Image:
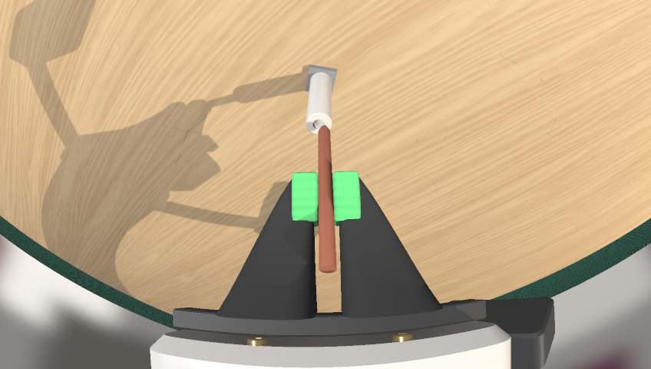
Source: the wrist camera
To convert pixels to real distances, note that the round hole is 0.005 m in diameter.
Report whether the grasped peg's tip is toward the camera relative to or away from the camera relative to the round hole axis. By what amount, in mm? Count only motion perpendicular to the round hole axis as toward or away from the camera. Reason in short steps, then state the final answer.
Leading end at (324,127), round hole at (318,124)
Gap along the axis ≈ 2.4 mm
Pushed straight in, it lands at (324,124)
Its miss has a component of 0.4 px toward the camera
Scale that way ≈ 2.02 px/mm
Offset = 0.4 / 2.02 = 0.2 mm
=> 0.2 mm toward
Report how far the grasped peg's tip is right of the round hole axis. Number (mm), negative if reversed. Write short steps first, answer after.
Leading end at (324,127), round hole at (318,124)
Gap along the axis ≈ 2.4 mm
Pushed straight in, it lands at (324,124)
Its miss has a component of 5.2 px right
Scale that way ≈ 2.48 px/mm
Offset = 5.2 / 2.48 = 2.1 mm
=> 2.1
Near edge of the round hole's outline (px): (319,119)
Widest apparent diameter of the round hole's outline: 12 px
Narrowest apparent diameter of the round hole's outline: 10 px
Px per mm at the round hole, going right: 2.5
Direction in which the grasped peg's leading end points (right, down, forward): [-0.03, -0.74, 0.67]
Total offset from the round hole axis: 2.1 mm
